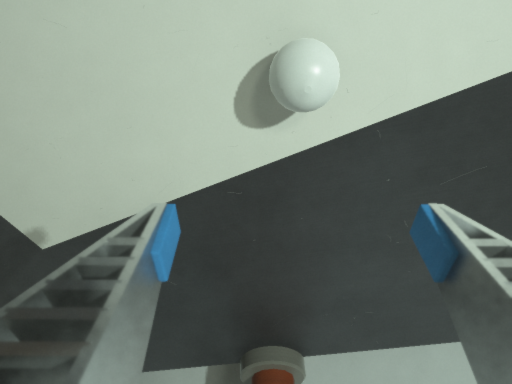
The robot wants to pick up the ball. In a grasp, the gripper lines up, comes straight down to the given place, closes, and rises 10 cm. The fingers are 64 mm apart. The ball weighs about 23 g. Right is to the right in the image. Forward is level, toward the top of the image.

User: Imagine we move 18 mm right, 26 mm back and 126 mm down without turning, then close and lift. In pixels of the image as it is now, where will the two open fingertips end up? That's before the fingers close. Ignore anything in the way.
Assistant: (252, 112) and (355, 112)

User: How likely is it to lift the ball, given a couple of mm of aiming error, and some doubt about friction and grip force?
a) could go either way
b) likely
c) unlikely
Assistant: c

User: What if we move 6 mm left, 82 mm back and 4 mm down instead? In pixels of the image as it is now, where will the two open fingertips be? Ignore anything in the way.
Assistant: (194, 353) and (342, 354)

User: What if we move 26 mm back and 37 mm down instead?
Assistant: (205, 204) and (361, 204)

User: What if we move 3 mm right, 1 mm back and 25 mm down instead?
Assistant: (201, 170) and (393, 170)

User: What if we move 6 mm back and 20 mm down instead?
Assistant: (192, 189) and (386, 189)

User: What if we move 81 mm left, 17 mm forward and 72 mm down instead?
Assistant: (10, 69) and (164, 68)

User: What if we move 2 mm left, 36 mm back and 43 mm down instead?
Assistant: (204, 213) and (349, 213)
